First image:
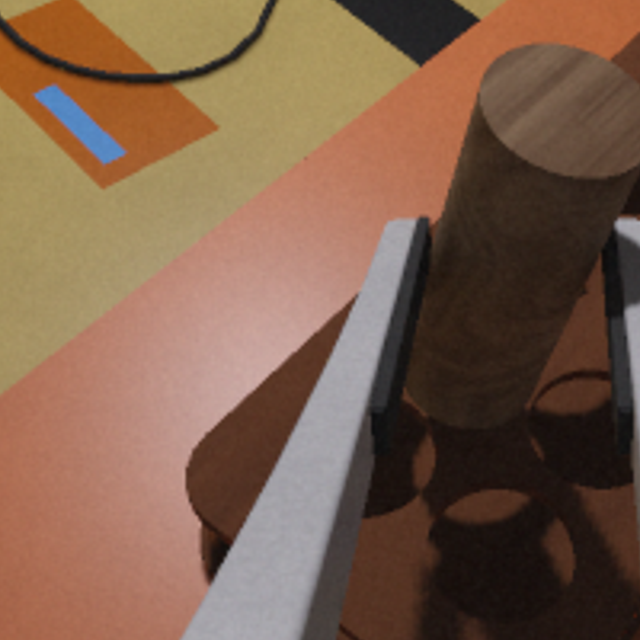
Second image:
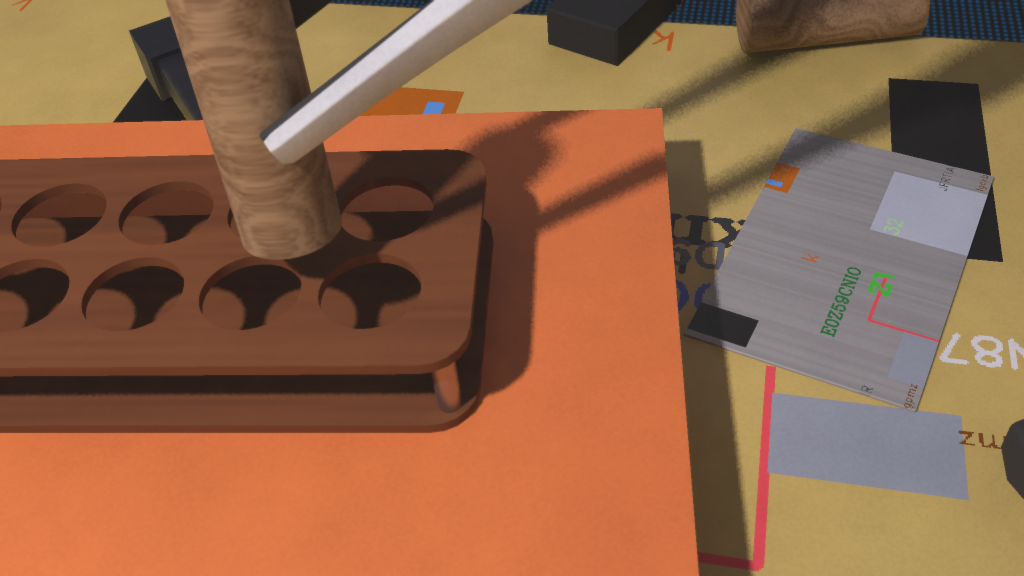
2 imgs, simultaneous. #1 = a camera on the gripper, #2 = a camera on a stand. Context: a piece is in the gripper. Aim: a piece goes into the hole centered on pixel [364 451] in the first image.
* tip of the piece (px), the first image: [468, 366]
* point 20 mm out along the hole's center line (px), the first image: [364, 371]
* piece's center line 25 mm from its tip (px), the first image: [508, 263]
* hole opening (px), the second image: [369, 290]
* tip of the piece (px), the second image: [291, 229]
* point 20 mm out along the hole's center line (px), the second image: [351, 214]
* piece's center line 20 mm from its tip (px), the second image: [267, 140]
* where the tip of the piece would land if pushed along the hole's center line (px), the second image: [303, 267]
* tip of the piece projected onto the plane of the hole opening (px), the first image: [463, 407]
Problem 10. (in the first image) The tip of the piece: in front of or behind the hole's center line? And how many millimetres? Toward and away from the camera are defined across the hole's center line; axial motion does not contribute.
8.0 mm behind
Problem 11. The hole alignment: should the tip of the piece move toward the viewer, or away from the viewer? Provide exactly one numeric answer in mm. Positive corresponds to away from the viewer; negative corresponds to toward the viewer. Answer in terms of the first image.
-8.0
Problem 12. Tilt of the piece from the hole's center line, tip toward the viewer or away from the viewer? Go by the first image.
away
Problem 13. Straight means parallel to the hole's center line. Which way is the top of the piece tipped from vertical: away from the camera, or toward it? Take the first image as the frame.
toward
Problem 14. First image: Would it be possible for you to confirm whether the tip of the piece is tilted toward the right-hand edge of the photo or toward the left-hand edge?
It is tilted toward the left-hand edge.
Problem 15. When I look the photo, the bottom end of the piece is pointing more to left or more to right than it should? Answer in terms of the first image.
left
